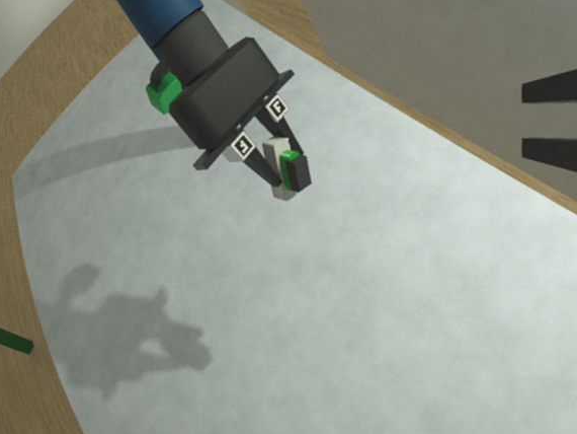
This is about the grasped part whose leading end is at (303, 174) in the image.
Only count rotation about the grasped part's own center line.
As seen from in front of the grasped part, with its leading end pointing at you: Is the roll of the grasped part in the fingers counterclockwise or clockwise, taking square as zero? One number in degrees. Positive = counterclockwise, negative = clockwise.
-23
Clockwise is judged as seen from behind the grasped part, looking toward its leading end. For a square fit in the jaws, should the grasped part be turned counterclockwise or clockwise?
clockwise
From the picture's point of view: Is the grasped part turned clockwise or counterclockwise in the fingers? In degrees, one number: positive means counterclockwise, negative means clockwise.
-23
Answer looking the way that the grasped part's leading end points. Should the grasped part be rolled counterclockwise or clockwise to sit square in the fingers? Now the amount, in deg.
clockwise, 23°
